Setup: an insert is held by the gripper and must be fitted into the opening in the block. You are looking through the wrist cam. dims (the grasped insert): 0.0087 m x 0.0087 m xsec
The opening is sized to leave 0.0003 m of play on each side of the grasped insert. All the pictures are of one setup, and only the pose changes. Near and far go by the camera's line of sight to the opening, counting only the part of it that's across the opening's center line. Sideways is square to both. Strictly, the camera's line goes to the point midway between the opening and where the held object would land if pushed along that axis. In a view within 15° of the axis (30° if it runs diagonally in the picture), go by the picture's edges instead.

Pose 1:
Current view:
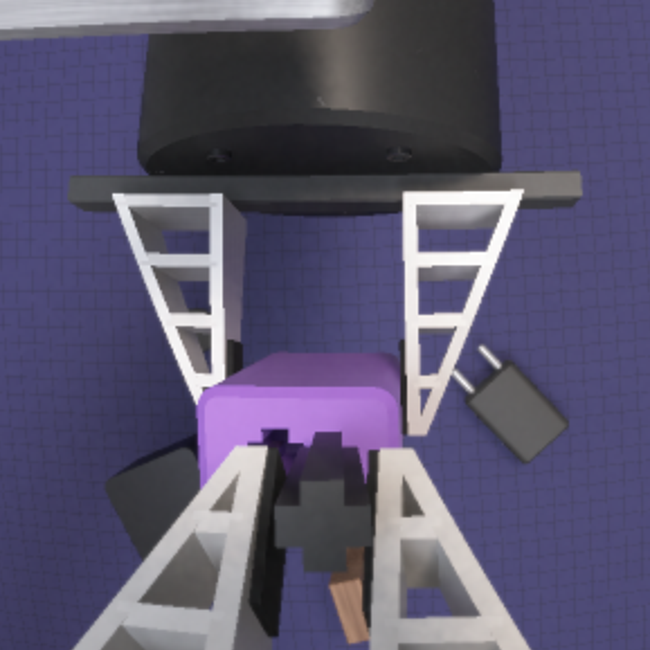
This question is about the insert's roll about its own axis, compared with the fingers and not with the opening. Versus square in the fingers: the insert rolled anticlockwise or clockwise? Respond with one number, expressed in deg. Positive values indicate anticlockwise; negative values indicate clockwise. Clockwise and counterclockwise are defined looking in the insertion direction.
0
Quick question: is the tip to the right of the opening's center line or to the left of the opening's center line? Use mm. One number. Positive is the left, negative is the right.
-9.5
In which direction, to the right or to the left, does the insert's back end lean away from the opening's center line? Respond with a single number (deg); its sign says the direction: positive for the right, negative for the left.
+5
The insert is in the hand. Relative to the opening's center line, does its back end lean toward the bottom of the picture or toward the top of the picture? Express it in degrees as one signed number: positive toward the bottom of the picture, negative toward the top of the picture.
-5
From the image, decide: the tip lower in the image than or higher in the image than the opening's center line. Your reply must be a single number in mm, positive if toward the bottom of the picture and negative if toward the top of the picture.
-1.8
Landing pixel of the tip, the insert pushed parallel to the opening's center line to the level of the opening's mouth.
(334, 447)

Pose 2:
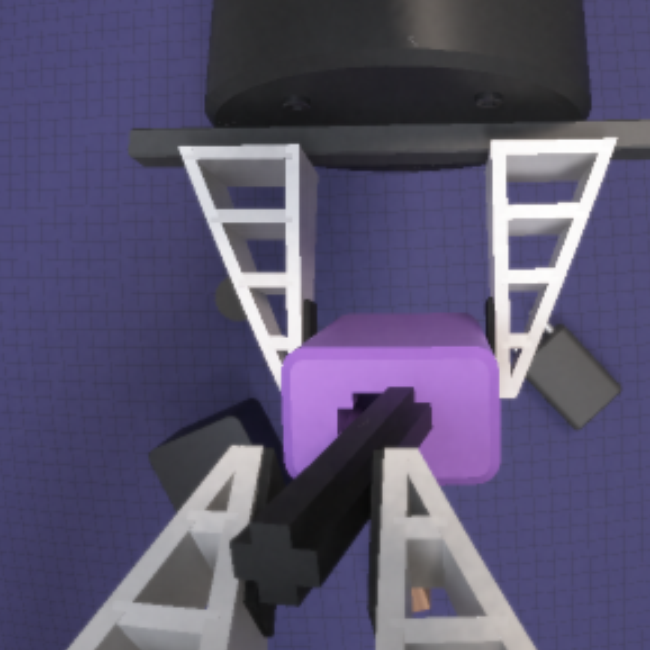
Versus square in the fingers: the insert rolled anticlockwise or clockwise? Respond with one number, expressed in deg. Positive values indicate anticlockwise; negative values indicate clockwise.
+2
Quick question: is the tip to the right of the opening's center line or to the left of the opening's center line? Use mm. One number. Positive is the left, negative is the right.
-5.2
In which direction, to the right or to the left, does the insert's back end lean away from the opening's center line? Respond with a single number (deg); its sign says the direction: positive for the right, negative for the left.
-11
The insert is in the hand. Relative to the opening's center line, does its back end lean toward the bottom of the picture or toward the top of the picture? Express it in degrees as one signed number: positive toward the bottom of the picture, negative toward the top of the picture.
+5
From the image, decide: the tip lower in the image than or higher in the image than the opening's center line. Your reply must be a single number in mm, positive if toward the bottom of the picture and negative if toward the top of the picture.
-1.5
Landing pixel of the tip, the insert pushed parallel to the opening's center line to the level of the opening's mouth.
(403, 413)

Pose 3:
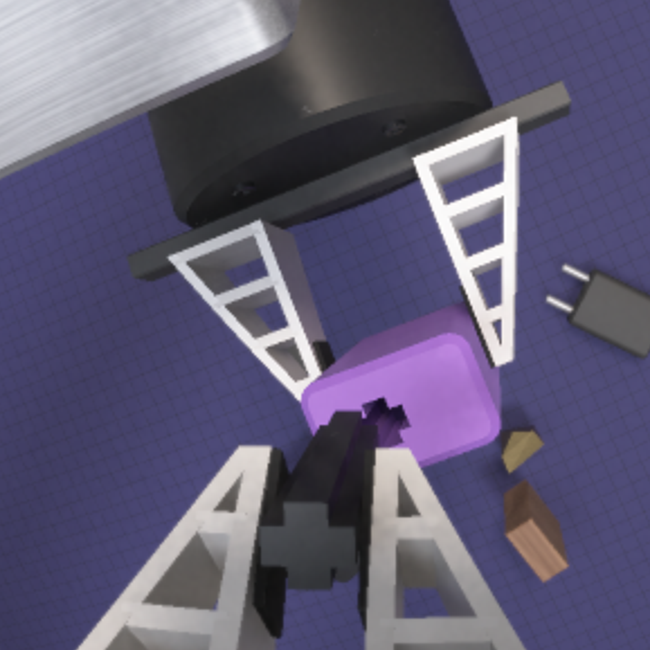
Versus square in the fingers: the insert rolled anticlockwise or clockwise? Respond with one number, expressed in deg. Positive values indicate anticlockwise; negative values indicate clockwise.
0
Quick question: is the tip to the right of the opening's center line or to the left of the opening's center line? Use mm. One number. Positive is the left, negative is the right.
+3.3
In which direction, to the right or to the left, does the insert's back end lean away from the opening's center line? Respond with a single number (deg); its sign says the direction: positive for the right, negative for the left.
+3
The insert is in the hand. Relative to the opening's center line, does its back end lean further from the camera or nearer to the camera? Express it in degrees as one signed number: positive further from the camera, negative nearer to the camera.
-5
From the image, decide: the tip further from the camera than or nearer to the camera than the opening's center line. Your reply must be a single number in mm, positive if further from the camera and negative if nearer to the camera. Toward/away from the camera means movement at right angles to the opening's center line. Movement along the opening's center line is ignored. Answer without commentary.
-2.5
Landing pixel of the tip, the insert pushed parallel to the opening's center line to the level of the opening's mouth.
(374, 403)

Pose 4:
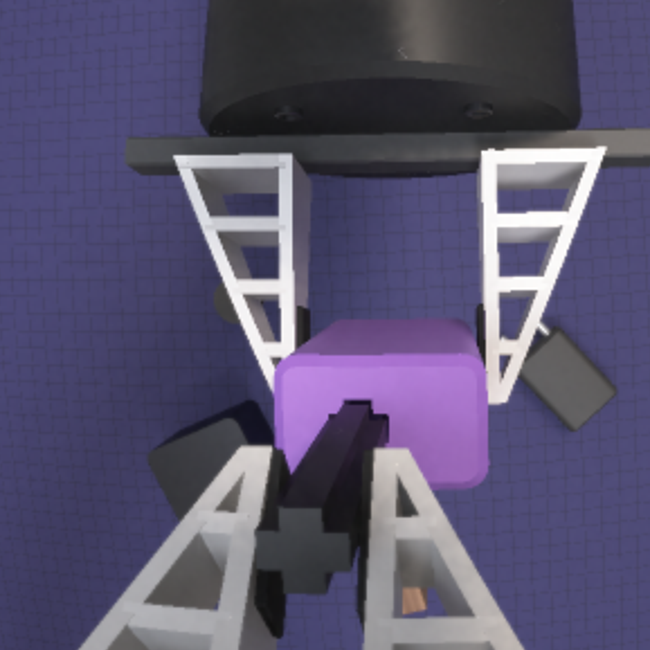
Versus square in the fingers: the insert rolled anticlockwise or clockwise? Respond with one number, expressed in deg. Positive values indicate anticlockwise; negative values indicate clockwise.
0
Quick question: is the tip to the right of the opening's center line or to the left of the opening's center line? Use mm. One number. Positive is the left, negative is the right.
0.0
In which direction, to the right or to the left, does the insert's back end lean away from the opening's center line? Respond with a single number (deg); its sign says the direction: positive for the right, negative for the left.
0
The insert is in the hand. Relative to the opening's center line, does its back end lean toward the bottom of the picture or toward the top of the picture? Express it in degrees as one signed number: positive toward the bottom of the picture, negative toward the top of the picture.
0
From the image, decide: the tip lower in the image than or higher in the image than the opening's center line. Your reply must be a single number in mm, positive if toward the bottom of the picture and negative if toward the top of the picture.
0.0
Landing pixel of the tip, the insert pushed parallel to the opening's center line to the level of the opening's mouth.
(358, 428)
